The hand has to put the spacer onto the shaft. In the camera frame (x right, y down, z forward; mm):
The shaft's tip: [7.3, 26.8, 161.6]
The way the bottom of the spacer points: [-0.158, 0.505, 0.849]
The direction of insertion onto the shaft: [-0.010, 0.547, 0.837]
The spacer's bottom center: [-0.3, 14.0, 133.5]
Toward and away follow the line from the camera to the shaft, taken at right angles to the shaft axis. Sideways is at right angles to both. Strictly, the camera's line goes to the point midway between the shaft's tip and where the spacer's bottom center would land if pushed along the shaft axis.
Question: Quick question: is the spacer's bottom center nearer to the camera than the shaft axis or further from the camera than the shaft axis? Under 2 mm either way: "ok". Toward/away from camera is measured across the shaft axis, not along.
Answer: nearer
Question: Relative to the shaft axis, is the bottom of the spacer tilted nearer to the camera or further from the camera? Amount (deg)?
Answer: further, 2°
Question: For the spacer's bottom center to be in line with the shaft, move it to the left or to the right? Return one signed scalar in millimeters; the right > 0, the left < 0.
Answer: 7.5
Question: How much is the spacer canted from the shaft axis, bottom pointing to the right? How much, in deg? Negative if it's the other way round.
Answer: -9
